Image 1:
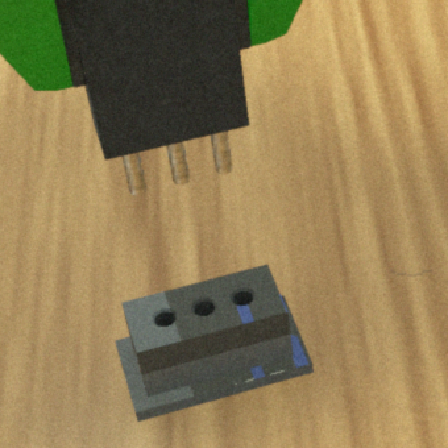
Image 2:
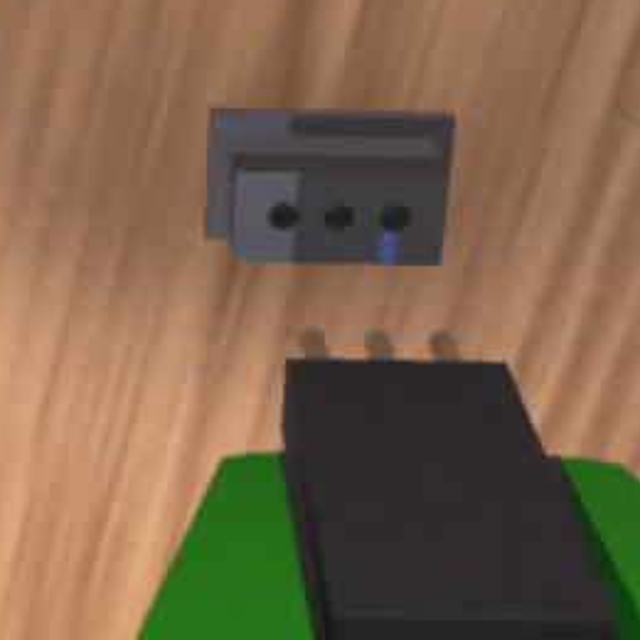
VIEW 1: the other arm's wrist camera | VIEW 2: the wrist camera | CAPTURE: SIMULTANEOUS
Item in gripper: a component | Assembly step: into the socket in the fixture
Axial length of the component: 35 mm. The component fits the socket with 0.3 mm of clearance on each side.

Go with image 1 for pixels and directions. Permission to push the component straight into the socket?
Yes. It's lined up and straight, so guide it straight in.
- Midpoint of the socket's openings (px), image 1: (204, 307)
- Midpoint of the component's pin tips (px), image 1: (181, 179)
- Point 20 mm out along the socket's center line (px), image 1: (181, 186)
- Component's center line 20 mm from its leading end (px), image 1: (154, 32)
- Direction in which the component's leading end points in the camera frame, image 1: [0.04, 0.68, 0.73]
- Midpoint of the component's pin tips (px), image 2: (376, 340)
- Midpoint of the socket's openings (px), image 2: (339, 219)
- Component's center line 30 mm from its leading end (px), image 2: (452, 602)
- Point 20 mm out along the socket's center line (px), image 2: (372, 332)
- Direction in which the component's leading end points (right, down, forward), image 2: [0.00, -0.35, 0.94]
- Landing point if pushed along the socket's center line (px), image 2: (341, 219)
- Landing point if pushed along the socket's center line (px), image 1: (205, 306)
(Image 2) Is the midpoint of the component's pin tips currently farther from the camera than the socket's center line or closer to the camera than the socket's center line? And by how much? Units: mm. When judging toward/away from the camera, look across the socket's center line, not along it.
0 mm
